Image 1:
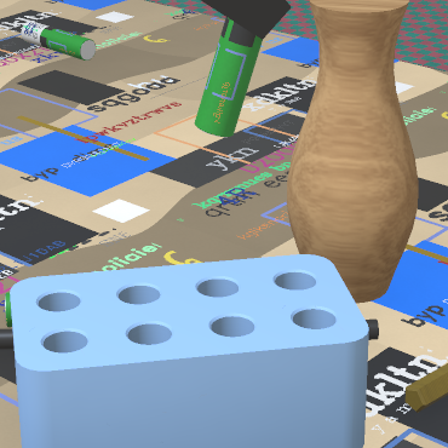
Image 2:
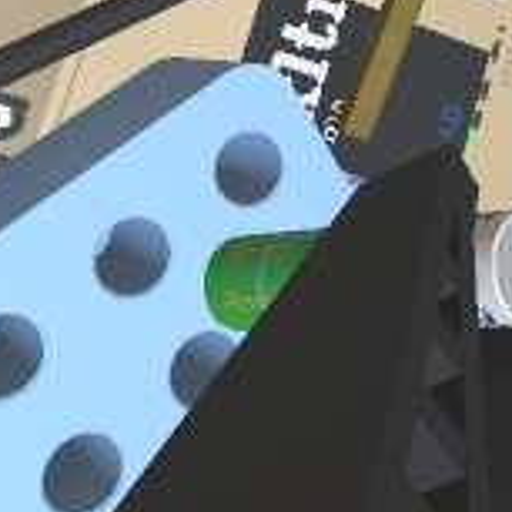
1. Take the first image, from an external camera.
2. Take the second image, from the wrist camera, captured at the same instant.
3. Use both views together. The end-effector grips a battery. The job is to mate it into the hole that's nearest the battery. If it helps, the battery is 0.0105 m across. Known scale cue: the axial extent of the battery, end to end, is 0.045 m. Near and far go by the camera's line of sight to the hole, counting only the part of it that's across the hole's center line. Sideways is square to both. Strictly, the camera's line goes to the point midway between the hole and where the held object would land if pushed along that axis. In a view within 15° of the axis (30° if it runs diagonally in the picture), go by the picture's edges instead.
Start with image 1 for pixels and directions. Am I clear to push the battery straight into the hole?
No. Swing the battery's tail end 17 degrees to the left and 4 degrees toward the viewer, pivoting on its tip. Move the battery 0.8 mm to the right and 4.7 mm toward the viewer. Then slide it straight in.
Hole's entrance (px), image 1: (218, 286)
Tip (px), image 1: (213, 129)
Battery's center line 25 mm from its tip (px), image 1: (241, 38)
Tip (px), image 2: (239, 282)
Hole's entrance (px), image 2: (134, 256)
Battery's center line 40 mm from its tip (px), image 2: (500, 268)
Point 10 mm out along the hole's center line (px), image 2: (159, 268)
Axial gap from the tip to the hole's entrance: 42.8 mm
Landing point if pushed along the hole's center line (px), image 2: (117, 230)
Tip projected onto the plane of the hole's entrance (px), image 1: (214, 278)

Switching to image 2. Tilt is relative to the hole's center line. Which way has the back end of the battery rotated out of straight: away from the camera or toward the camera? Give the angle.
Away from the camera, 8°

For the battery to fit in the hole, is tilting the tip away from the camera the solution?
Yes

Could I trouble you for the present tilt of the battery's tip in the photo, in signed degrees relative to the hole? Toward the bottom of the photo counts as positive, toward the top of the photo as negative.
+15°
